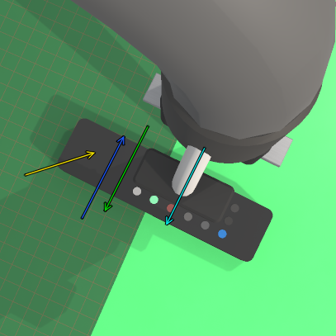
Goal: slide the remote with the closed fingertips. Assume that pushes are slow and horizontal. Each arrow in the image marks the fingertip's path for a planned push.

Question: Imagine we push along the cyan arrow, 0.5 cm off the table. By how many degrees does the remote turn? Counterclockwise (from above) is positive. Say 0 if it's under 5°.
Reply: -32

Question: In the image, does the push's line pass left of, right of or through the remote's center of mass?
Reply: Right of it

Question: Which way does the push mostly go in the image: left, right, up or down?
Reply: down

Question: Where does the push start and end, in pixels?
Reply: From (204, 148) to (166, 224)
